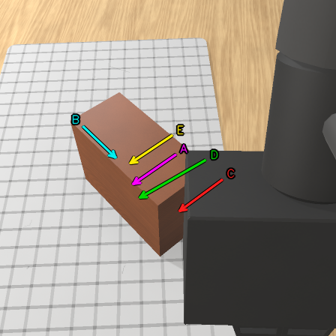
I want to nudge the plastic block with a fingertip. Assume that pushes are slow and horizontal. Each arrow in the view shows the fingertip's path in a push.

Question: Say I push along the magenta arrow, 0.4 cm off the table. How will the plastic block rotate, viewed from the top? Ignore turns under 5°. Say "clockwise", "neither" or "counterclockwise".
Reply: counterclockwise
